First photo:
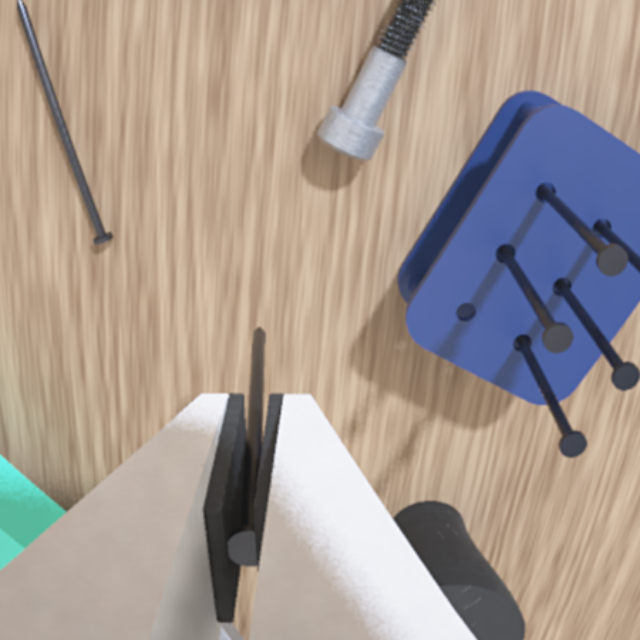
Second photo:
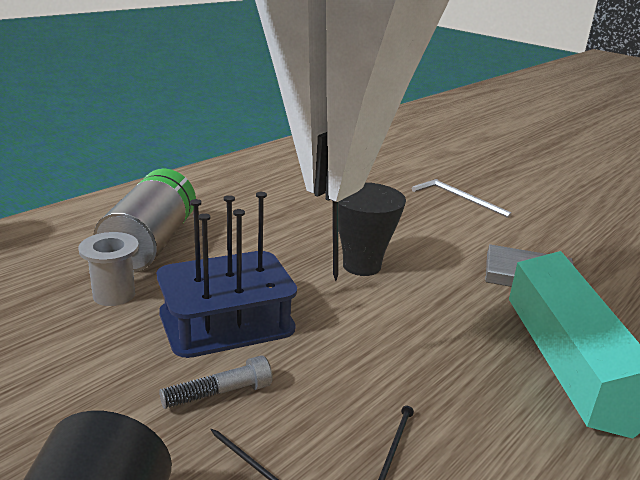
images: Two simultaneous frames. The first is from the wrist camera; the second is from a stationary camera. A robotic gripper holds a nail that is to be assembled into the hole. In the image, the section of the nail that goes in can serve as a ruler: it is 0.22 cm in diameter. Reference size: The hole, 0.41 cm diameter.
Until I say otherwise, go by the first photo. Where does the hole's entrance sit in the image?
[466, 312]
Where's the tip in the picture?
[259, 326]
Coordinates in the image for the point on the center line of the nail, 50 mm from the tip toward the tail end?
[251, 505]
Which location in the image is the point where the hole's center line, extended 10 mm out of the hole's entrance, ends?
[474, 334]
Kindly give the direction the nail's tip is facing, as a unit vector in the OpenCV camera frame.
[-0.07, -0.31, 0.95]
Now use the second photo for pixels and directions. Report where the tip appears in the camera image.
[335, 281]
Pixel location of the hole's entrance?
[270, 285]
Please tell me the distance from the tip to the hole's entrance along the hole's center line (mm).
21.5 mm
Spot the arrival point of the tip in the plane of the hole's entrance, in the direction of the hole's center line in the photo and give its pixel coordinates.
[332, 327]
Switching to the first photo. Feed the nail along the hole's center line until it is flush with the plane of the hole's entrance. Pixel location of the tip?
[269, 279]
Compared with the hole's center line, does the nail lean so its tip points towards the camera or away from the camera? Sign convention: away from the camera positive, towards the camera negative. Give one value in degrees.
2
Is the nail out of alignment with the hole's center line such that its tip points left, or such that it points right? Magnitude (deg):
left, 4°
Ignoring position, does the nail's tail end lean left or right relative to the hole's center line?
right
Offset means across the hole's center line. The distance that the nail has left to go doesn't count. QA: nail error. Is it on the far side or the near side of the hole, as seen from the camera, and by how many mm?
Near side, 12.0 mm
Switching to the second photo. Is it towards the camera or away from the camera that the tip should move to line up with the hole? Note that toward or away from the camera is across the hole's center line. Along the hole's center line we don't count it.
away
